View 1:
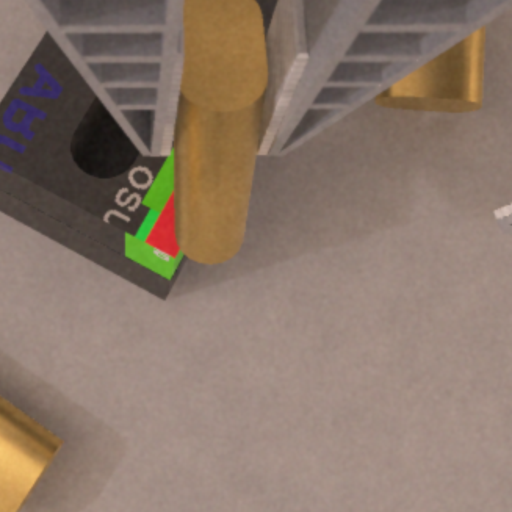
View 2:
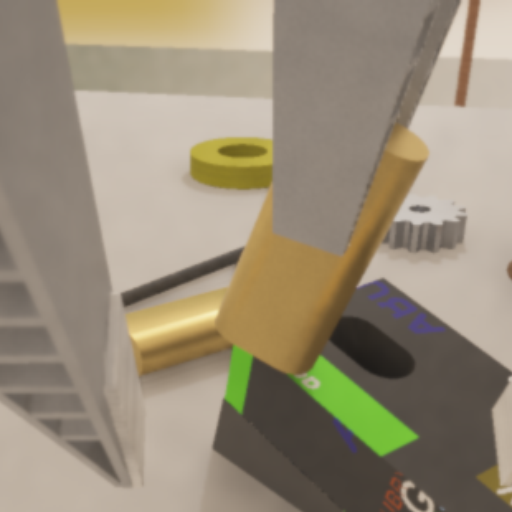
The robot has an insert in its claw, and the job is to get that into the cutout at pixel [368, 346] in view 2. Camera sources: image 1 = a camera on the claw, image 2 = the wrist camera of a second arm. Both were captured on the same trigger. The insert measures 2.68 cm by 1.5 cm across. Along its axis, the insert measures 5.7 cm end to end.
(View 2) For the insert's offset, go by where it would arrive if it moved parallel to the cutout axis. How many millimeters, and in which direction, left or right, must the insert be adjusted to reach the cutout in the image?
25.4 mm, right

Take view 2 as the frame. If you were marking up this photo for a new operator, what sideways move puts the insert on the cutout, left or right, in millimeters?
Right, 25.4 mm

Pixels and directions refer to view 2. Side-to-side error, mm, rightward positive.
-25.4 mm

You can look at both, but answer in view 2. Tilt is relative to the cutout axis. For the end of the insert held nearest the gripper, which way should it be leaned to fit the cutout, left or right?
left

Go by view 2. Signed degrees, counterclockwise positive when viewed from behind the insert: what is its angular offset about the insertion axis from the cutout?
+29

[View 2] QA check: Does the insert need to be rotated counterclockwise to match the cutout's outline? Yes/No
No

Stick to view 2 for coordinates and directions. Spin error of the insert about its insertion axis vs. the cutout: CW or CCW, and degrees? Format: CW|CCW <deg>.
CCW 29

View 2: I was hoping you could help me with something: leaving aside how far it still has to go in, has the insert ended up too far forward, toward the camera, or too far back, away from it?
forward
